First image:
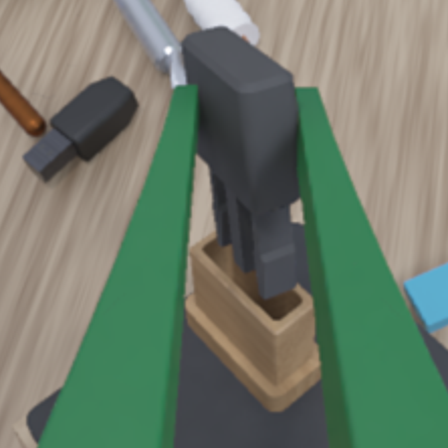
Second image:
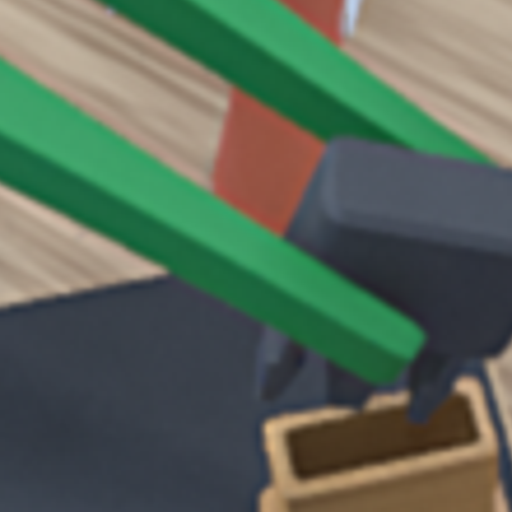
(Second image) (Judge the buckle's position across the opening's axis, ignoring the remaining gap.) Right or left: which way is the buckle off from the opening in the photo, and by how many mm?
Left, 4.0 mm
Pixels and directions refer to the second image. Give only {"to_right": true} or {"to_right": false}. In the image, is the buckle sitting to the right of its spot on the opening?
{"to_right": false}
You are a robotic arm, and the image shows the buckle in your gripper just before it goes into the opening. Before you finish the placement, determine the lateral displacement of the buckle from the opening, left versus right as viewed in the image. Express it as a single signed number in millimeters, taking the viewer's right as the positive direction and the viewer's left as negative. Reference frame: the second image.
-4.0 mm
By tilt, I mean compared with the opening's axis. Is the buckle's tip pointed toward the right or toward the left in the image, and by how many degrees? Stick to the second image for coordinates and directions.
Toward the left, 17°
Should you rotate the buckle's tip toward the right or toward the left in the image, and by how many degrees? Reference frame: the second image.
Toward the right, 17°
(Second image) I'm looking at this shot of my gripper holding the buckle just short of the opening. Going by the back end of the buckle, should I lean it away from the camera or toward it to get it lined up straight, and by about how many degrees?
Away from the camera, 5°
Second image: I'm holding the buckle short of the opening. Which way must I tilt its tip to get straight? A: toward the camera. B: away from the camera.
A
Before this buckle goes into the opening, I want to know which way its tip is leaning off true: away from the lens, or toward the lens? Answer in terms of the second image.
Away from the lens
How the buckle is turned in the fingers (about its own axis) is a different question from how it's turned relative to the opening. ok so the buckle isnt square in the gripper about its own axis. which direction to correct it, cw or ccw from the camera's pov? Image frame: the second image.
cw
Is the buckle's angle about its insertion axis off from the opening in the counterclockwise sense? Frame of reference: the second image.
No.
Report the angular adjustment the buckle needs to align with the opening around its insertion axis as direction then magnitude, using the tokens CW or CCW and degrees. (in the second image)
CCW 14
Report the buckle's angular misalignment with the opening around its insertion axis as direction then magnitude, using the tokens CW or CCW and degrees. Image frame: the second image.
CW 14
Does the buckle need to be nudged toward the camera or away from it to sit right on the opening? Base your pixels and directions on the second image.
Toward it
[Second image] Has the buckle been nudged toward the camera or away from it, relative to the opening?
Away from it
